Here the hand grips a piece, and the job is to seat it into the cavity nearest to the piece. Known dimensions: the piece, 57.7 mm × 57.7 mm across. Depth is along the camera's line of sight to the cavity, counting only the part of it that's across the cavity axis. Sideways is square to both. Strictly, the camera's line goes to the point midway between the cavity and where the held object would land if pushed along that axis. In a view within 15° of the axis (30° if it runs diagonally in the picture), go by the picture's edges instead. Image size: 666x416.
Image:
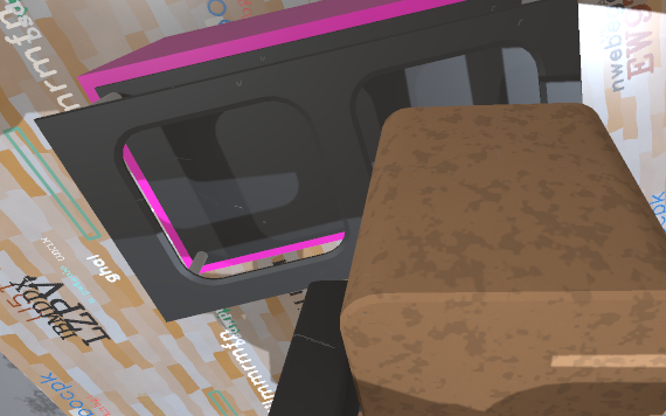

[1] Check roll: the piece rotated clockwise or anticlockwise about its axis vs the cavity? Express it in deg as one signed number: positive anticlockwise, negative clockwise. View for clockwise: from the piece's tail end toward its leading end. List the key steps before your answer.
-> Across its leading end, its midline runs from (392, 194) to (584, 190)
Matched to the cavity, that would run from (395, 205) to (585, 179)
So it's rolled about 9° clockwise
So: -9
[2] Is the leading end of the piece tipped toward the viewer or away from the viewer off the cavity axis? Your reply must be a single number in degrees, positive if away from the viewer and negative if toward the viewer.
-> -5
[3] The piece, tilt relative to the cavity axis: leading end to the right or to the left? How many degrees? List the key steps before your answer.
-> Leading end at (487, 192)
50 mm back along its center line: (505, 340)
If it were straight, that would be at (545, 312)
The difference has a component of 47.8 px to the left
At about 4.97 px/mm, that's 47.8 / 4.97 = 9.6 mm
Its tail end leans asin(9.6 / 50) = 11° that way, so its leading end points to the right
So: right, 11 degrees
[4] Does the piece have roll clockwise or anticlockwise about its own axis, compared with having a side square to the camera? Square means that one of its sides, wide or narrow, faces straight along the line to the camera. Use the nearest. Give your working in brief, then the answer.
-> Across its leading end, its midline runs from (392, 194) to (584, 190)
Square to the camera, that would run from (394, 203) to (585, 181)
So it's rolled about 7° clockwise
So: clockwise
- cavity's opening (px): (458, 148)
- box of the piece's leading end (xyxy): [382, 103, 600, 261]
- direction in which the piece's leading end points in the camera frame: [0.03, -0.59, 0.81]
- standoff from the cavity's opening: 36.9 mm
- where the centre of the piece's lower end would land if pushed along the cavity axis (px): (464, 144)
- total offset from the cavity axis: 2.5 mm
